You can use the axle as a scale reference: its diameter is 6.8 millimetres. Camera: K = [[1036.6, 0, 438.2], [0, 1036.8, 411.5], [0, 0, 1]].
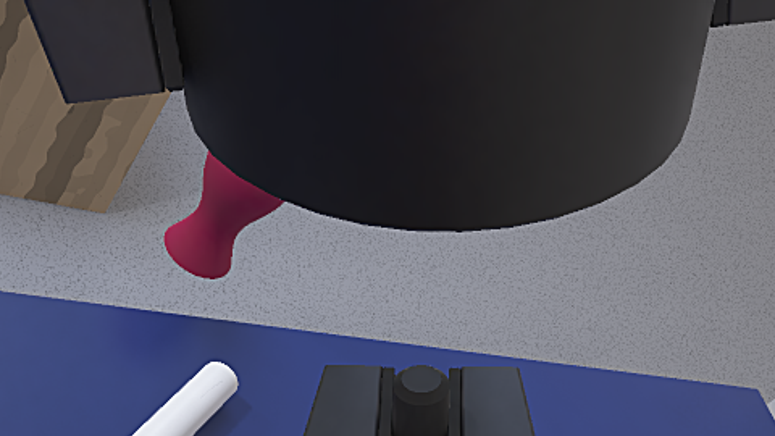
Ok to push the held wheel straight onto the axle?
No. Shift the held wheel 0.001 m left and 0.002 m away from the camera. Then slide it straight on.
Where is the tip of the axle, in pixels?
[421, 378]
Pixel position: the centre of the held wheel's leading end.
[438, 88]
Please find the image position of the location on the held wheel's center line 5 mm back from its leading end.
[440, 35]
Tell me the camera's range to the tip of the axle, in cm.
12.1 cm
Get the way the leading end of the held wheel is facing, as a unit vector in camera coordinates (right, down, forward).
[-0.02, 0.69, 0.72]
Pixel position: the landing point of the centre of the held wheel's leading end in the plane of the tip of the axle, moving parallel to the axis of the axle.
[432, 388]
